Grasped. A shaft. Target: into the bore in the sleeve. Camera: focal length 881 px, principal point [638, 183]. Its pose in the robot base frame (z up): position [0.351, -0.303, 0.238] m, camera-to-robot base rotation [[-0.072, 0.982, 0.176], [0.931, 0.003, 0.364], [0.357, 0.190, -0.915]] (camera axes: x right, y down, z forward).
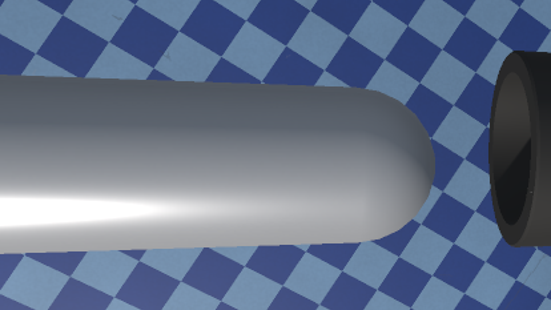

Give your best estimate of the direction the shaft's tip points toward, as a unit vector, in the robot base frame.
[0.00, 1.00, -0.04]

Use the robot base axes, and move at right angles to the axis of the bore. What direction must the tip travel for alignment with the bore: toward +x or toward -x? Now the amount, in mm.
-x, 3.7 mm

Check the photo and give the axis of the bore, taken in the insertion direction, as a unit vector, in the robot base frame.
[0.00, 1.00, -0.02]

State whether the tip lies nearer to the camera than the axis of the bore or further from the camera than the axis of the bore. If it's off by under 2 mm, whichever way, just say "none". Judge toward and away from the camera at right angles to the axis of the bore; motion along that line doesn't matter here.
Further

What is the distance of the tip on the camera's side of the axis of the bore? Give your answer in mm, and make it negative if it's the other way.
-5.8

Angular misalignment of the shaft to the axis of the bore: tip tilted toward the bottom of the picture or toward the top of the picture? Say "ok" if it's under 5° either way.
ok

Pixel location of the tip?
[432, 165]

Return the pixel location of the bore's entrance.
[510, 149]

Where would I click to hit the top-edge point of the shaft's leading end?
[432, 150]

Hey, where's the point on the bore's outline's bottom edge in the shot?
[509, 225]

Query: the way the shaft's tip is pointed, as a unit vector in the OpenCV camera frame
[0.92, -0.01, 0.40]

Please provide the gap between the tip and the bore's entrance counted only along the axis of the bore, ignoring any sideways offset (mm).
11.6 mm

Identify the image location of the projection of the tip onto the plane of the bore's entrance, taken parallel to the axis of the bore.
[501, 165]

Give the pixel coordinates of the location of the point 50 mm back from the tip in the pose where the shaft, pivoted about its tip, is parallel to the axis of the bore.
[77, 162]
